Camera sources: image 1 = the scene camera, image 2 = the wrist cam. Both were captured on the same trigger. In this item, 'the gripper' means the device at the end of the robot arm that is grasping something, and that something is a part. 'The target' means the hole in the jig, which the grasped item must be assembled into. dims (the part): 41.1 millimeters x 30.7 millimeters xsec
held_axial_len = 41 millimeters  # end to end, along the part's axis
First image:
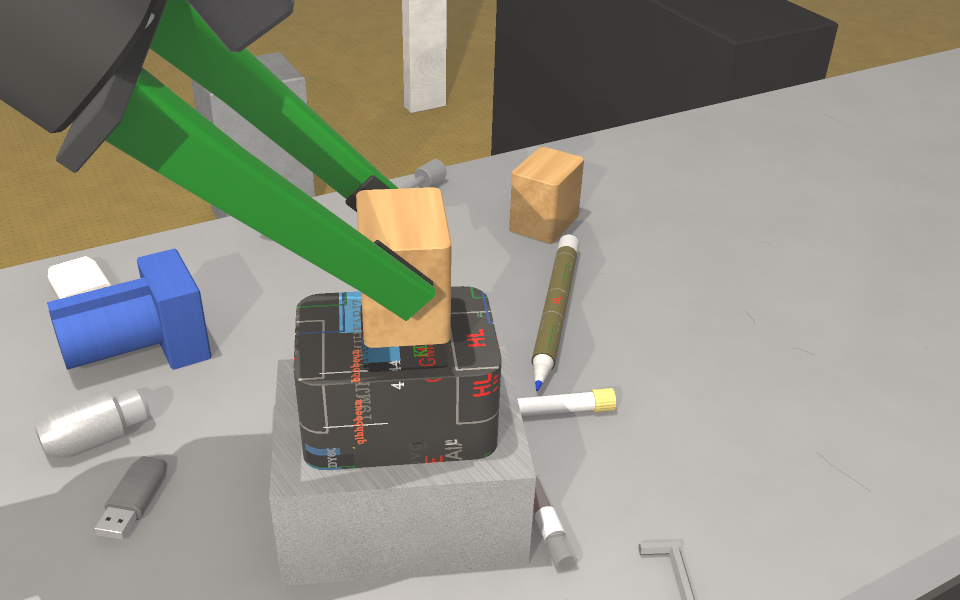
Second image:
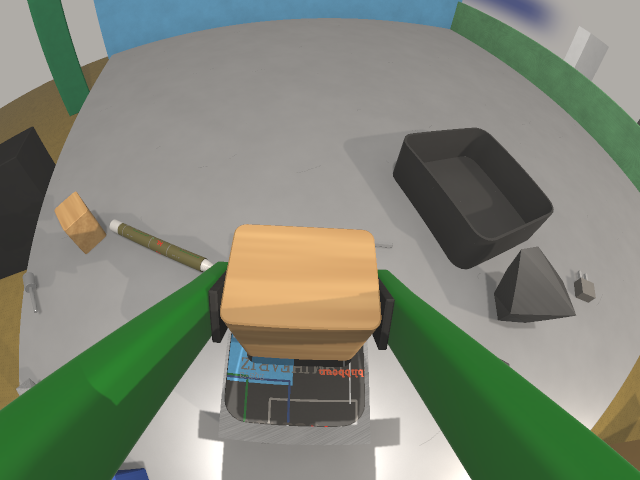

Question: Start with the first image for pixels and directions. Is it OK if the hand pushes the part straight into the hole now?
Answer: Yes. It's lined up and straight, so slide it straight in.

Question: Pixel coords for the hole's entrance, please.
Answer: (404, 333)

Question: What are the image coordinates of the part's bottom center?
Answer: (404, 312)

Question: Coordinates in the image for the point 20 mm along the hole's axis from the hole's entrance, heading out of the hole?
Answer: (403, 289)

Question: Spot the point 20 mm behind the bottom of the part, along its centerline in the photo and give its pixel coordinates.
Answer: (403, 267)

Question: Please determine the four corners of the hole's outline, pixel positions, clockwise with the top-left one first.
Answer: (359, 302), (442, 297), (453, 367), (363, 372)

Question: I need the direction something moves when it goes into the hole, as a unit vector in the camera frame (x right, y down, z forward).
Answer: [-0.03, 0.81, 0.59]

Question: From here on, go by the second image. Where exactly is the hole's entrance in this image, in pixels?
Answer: (300, 328)

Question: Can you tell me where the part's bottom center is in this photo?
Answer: (300, 320)

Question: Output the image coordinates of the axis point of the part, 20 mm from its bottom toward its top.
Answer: (301, 301)

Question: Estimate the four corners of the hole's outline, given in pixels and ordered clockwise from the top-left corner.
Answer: (253, 290), (349, 294), (352, 366), (245, 362)

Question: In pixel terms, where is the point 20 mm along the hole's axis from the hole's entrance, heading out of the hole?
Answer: (301, 312)

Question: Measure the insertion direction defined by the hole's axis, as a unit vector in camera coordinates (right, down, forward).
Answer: [-0.07, 0.56, 0.83]

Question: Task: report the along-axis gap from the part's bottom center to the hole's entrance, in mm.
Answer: 10

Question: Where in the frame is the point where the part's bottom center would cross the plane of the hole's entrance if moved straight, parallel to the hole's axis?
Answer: (300, 328)

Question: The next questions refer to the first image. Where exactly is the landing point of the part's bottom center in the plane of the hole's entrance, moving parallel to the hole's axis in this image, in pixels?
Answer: (404, 333)
